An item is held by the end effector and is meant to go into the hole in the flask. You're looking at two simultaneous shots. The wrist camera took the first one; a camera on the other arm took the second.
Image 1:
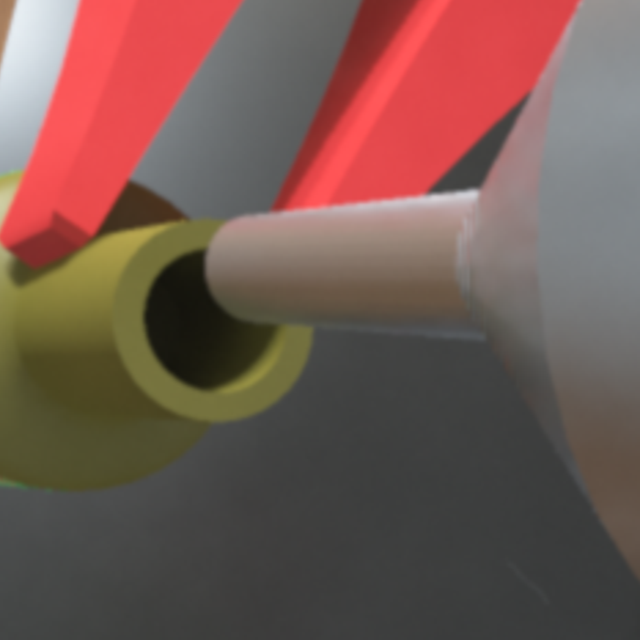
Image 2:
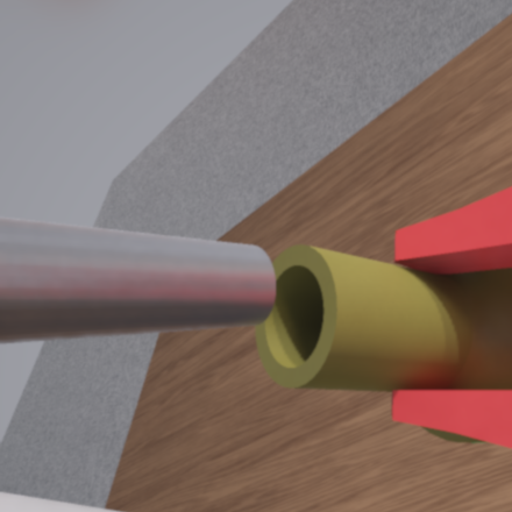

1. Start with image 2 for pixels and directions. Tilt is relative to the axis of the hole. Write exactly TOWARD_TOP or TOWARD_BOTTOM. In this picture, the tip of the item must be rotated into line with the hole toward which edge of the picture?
TOWARD_BOTTOM
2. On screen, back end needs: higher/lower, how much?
Higher, 7°
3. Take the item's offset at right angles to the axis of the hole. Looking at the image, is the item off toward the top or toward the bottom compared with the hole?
It's off toward the top of the image.
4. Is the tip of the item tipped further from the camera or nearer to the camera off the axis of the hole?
further
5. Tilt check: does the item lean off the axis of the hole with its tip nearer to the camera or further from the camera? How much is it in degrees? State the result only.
further, 4°
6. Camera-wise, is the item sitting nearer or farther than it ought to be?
nearer
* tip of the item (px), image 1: (254, 269)
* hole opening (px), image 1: (217, 320)
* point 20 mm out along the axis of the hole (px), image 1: (328, 312)
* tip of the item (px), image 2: (252, 285)
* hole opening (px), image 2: (292, 316)
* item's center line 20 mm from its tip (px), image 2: (62, 282)
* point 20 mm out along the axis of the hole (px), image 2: (128, 295)
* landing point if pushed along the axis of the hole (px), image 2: (309, 294)
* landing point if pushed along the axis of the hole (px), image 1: (214, 273)
